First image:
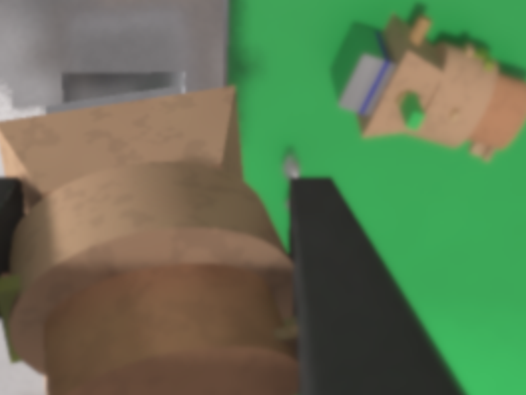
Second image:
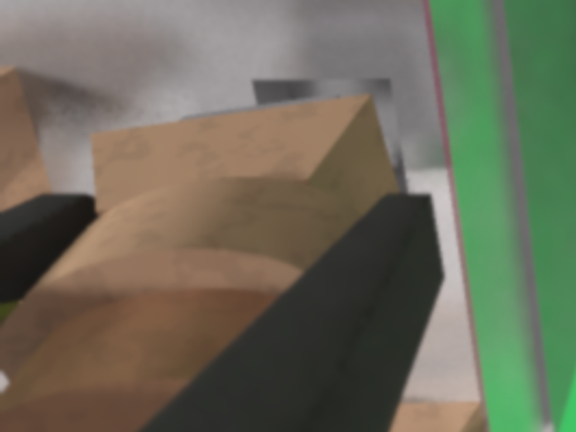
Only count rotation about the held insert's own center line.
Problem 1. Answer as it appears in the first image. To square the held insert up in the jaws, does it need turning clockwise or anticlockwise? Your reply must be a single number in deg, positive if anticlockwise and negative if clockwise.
-5
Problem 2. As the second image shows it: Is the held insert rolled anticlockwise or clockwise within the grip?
anticlockwise
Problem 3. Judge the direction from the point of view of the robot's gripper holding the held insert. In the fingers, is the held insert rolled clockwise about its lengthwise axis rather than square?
no
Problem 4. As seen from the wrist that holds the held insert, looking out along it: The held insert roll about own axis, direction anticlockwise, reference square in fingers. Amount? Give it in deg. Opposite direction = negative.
5
